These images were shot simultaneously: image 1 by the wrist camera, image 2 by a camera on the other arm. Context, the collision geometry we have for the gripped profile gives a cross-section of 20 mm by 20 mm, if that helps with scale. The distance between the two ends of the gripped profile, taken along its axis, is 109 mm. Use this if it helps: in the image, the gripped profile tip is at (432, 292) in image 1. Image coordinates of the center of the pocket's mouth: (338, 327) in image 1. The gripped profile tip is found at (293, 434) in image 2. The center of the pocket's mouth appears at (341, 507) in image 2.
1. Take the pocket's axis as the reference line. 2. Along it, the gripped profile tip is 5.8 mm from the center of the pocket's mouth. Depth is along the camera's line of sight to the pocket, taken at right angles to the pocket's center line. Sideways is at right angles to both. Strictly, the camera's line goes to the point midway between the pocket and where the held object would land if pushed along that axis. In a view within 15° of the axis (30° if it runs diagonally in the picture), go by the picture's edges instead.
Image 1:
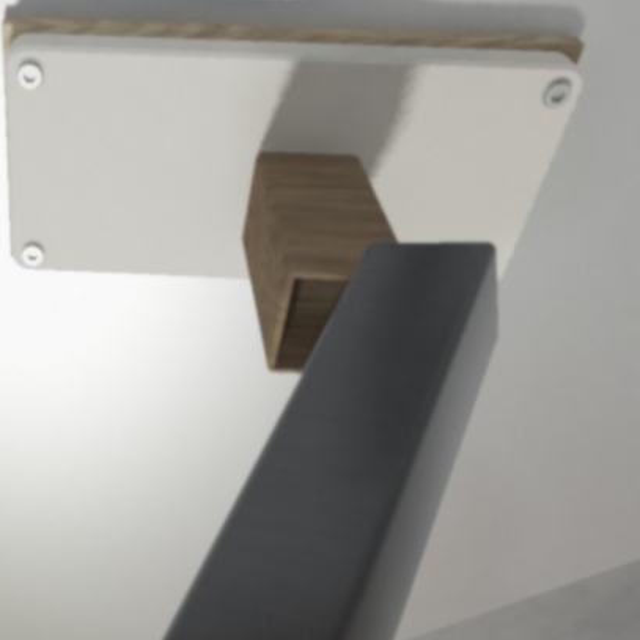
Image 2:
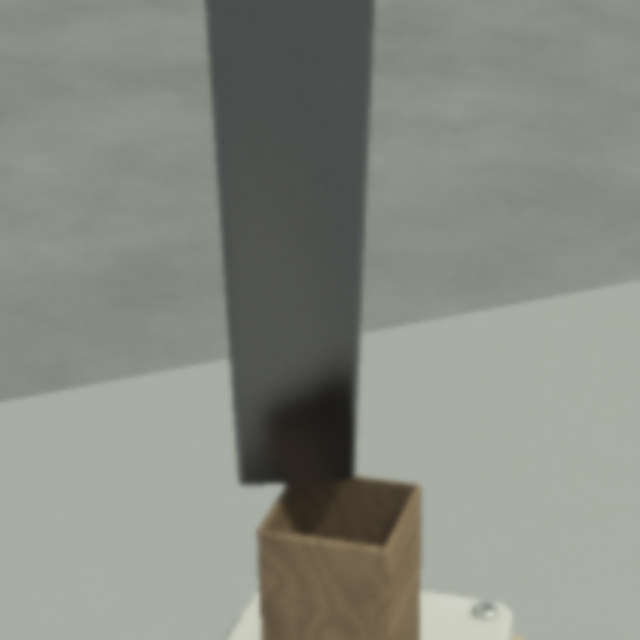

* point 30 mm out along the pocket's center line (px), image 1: (373, 437)
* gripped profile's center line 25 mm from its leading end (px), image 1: (391, 389)
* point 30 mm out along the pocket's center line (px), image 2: (340, 343)
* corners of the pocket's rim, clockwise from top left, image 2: (300, 470), (416, 486), (385, 547), (263, 530)
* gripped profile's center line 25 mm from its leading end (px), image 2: (292, 346)
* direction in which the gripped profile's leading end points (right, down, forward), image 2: [-0.08, 0.52, 0.85]
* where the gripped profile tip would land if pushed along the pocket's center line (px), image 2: (294, 463)
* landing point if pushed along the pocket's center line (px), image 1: (424, 274)

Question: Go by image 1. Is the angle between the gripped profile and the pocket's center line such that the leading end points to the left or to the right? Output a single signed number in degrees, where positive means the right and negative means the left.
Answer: 27

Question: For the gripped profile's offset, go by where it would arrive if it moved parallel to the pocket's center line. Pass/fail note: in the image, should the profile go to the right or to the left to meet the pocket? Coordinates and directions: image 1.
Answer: To the left

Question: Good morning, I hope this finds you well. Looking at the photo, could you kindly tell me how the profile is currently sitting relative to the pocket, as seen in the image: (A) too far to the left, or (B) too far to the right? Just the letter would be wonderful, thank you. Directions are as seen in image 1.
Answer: B

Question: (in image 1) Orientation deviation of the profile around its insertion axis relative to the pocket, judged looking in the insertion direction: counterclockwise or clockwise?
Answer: counterclockwise

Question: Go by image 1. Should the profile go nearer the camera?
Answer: No
